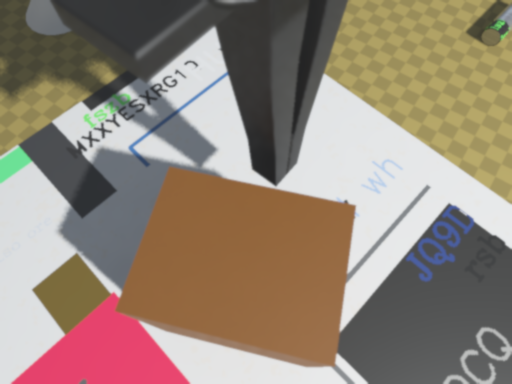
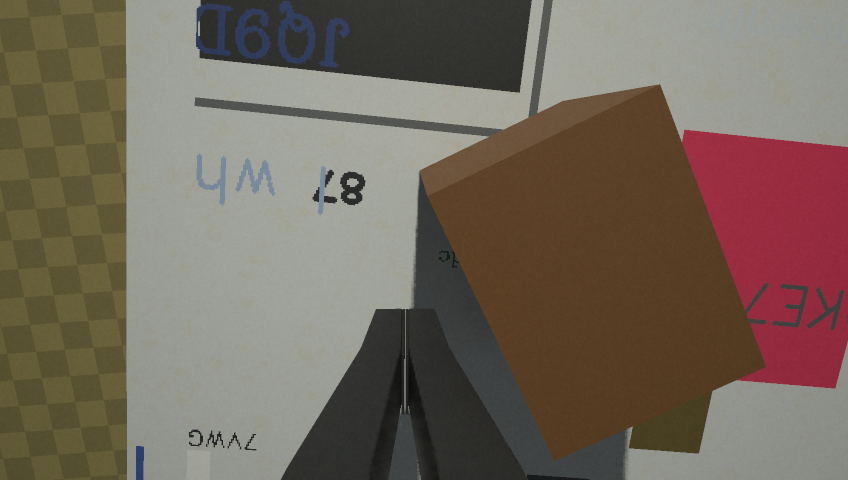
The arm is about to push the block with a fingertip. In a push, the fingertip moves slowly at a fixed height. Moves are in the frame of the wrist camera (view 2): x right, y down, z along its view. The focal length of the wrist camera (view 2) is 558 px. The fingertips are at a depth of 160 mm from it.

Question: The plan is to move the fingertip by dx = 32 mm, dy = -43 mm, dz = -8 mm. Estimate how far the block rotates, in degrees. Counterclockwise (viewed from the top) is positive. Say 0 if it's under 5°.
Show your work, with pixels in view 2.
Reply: The push goes from (405, 333) to (520, 180).
In view 2, it goes mostly up.
The center of mass is at (559, 249). Projected to the push's height, it's at (573, 261).
The push's line passes left of the center of mass.
Pushing up, left of the center of mass, turns it clockwise.
Answer: -40

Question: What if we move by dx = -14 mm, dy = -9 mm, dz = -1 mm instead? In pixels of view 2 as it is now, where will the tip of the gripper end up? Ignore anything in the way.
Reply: (355, 302)

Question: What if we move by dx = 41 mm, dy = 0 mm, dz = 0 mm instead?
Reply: (547, 333)

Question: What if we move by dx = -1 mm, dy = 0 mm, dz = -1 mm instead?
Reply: (402, 334)

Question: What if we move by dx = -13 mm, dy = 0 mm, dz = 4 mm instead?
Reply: (359, 331)

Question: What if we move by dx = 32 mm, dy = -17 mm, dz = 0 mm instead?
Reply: (518, 275)

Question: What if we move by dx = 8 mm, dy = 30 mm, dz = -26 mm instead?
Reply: (434, 479)
